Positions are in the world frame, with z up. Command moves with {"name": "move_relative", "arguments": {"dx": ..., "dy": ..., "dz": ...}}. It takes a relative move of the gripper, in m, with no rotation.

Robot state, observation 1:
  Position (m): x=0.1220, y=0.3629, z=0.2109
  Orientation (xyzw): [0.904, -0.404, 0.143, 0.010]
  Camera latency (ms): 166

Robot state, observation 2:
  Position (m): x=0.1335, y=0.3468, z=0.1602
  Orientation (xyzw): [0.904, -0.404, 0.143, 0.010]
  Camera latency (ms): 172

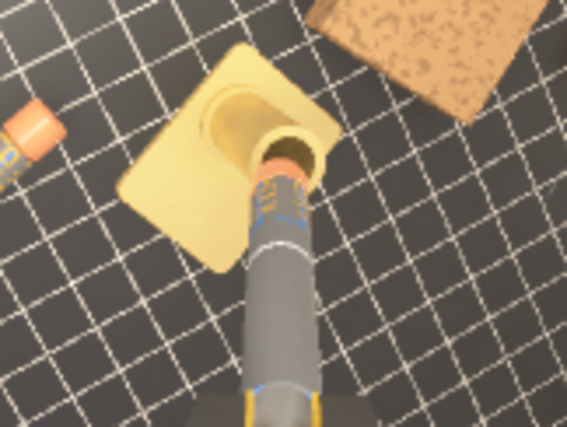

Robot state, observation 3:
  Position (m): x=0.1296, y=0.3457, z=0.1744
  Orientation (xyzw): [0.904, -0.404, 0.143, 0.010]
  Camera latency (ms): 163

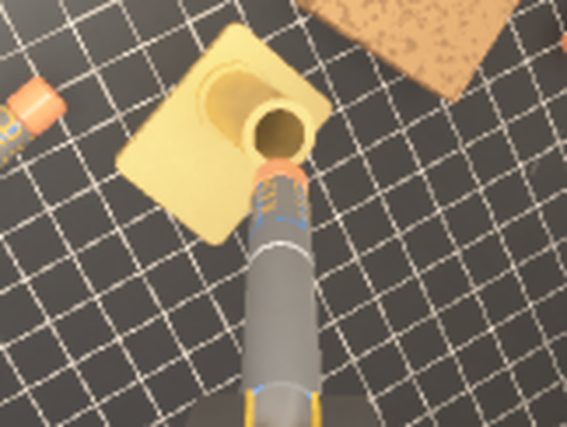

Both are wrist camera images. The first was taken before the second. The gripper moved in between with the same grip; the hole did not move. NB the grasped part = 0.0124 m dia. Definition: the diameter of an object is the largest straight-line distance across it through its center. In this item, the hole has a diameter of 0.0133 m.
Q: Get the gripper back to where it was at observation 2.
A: {"name": "move_relative", "arguments": {"dx": 0.0039, "dy": 0.0011, "dz": -0.0142}}
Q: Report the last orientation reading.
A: [0.904, -0.404, 0.143, 0.010]
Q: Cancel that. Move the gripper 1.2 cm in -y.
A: {"name": "move_relative", "arguments": {"dx": 0.0000, "dy": -0.0120, "dz": 0.0000}}
